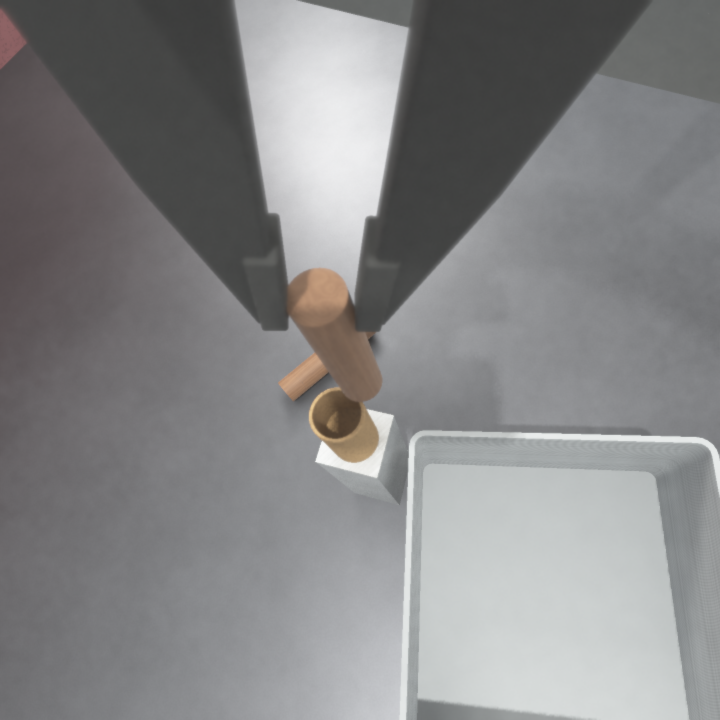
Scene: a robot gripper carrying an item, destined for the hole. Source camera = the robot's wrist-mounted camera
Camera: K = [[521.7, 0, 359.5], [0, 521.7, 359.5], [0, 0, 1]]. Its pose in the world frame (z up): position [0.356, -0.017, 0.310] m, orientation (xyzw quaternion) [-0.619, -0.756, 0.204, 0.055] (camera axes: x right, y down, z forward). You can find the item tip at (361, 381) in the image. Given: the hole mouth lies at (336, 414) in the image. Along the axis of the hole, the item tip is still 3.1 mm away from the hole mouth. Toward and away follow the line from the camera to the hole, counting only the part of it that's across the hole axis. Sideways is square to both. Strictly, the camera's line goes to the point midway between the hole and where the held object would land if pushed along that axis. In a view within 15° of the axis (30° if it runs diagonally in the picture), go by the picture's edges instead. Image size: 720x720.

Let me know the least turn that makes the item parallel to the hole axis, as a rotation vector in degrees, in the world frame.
[1, -3, 0]
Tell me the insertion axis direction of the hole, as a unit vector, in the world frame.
[0.00, 0.00, -1.00]
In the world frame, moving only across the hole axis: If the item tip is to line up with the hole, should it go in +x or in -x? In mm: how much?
+x, 13 mm
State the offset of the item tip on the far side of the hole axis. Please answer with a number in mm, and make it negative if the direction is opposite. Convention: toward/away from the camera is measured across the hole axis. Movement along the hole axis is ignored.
+5
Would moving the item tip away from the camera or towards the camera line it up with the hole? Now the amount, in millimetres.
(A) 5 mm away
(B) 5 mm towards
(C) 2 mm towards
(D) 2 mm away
B
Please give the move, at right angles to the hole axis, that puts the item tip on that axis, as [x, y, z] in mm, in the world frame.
[13.0, -6.9, 0.0]
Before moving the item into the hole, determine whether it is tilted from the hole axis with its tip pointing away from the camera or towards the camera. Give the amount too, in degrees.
away, 3°
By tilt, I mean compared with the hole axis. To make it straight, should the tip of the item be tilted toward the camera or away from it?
The tip should be tilted 3° toward the camera.
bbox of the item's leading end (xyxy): [340, 361, 382, 401]
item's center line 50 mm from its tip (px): (333, 328)
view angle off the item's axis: 19°
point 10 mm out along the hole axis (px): (330, 406)
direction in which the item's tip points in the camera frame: [0.16, 0.33, 0.93]
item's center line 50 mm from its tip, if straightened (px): (330, 320)
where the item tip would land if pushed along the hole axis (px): (362, 383)
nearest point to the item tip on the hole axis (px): (334, 411)
